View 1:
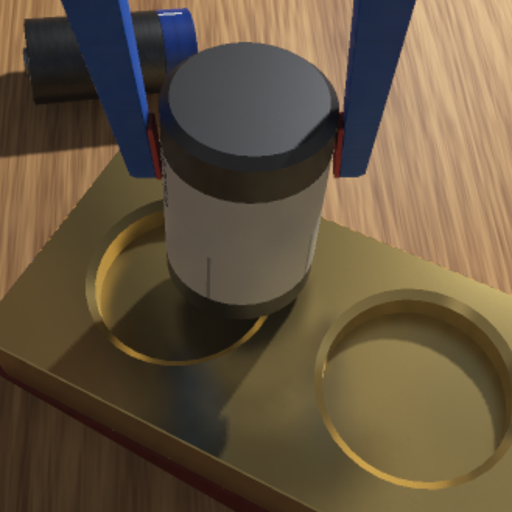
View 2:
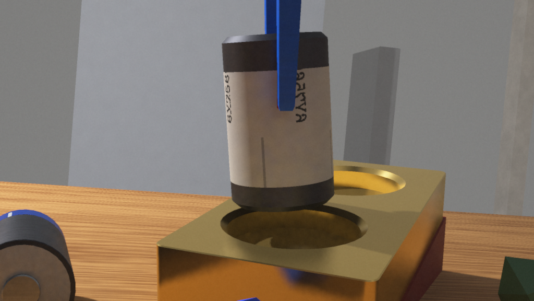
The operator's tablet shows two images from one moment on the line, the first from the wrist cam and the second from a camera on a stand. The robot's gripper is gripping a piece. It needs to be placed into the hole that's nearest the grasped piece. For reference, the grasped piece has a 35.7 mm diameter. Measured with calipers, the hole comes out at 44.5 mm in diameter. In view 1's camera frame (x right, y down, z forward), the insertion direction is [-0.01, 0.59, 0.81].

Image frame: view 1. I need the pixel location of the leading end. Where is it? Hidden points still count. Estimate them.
(239, 260)
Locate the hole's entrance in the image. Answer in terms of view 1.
(183, 275)
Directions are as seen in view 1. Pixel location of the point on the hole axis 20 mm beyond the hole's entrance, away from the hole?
(175, 232)
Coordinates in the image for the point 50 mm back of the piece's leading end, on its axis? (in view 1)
(248, 121)
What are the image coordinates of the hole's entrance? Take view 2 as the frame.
(293, 223)
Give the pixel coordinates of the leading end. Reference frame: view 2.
(283, 201)
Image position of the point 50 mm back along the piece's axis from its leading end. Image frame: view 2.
(275, 56)
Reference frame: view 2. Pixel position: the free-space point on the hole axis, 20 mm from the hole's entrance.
(295, 164)
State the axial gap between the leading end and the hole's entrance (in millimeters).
3 mm
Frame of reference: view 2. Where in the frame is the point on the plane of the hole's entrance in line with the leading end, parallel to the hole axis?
(283, 210)
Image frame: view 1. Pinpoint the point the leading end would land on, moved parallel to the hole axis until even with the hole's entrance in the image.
(239, 267)
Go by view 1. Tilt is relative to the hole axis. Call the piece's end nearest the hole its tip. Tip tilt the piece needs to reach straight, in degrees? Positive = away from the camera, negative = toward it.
+3°
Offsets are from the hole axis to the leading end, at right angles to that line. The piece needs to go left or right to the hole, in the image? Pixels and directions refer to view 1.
Left
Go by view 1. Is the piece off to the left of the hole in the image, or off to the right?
It's off to the right.
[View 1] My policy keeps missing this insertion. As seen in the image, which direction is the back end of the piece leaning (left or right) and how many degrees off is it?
Right, 5 degrees
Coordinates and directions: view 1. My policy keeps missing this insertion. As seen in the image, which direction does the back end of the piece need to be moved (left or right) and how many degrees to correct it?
Left, 5 degrees
